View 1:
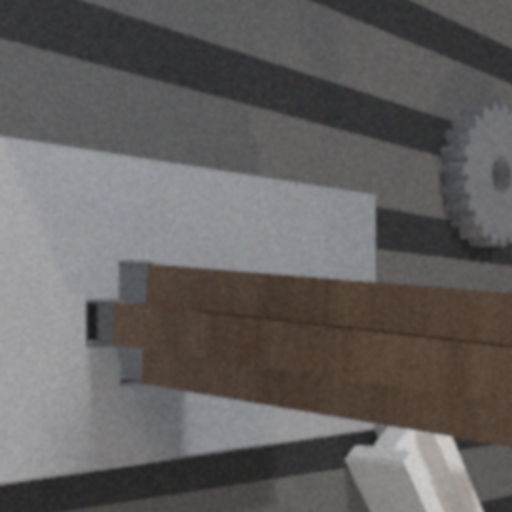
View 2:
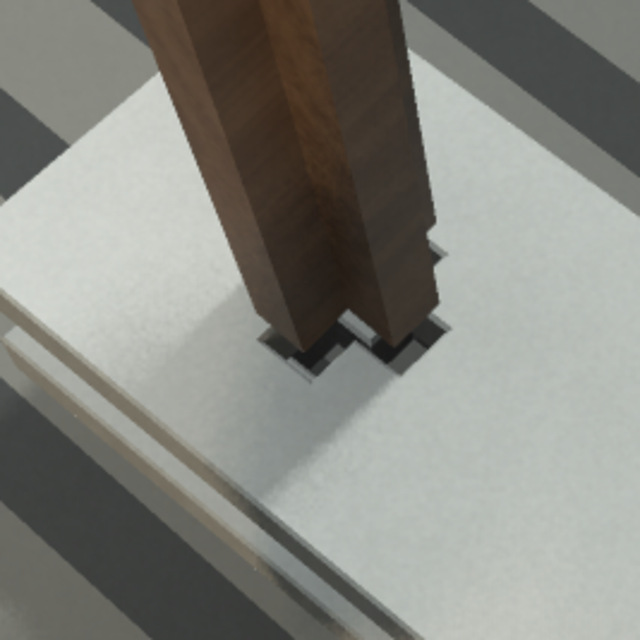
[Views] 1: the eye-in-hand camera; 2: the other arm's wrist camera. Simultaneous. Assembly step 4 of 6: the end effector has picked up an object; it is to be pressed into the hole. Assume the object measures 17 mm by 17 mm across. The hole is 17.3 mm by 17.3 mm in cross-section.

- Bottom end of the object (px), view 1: (154, 323)
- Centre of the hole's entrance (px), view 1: (138, 323)
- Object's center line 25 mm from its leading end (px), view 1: (288, 340)
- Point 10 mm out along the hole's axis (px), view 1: (185, 324)
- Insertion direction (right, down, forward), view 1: [-0.83, -0.05, 0.56]
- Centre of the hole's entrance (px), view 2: (353, 296)
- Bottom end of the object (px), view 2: (348, 273)
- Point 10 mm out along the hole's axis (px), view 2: (339, 229)
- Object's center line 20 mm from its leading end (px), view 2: (311, 140)
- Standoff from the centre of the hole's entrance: 3.6 mm
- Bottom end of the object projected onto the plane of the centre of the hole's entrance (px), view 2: (353, 296)
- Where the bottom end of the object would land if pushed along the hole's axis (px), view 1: (138, 323)
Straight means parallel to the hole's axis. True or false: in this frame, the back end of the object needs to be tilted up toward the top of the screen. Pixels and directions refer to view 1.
True
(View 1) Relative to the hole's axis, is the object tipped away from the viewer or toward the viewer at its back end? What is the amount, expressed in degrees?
Away, 3 deg
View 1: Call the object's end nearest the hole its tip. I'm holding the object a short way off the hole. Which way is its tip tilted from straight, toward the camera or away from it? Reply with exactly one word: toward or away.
toward
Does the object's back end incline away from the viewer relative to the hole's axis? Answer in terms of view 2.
No
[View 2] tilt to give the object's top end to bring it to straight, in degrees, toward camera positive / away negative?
-4°
